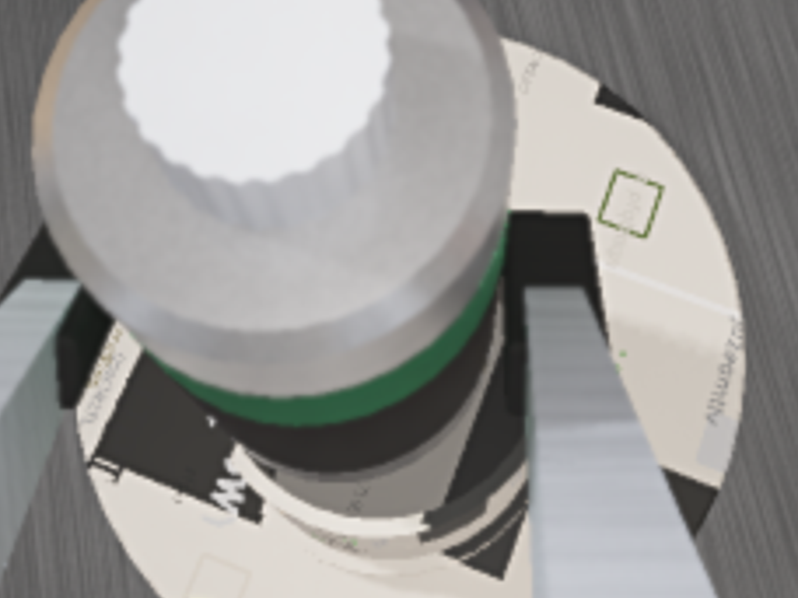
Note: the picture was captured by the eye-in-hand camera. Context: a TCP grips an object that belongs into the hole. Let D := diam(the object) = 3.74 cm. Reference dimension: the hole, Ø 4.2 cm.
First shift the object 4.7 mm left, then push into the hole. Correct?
No. That move goes the wrong way. Move the object 4.7 mm right. Then guide it straight in.
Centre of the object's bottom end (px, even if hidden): [343, 328]
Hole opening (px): [380, 342]
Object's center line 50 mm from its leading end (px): [308, 220]
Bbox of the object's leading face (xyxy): [209, 198, 476, 467]
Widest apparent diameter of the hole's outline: 340 px
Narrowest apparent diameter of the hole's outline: 330 px
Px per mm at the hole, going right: 8.0
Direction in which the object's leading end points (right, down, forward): [-0.01, 0.42, 0.91]
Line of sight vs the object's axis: 12°

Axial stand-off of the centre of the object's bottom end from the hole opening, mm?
Unclear when looking along the axis: about 0 to 11 mm. A side view would settle it.
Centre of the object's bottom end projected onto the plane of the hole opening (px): [344, 330]
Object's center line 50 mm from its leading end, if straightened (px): [306, 218]
